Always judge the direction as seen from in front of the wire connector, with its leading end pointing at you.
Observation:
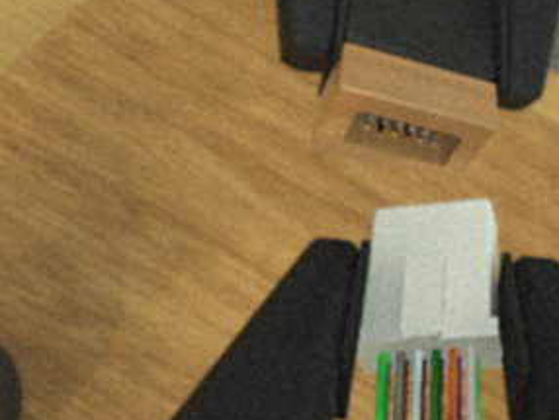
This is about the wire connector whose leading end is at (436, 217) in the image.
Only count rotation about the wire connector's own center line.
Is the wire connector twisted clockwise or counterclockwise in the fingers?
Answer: clockwise
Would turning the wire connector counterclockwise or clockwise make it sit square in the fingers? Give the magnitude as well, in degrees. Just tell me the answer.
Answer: counterclockwise, 17°
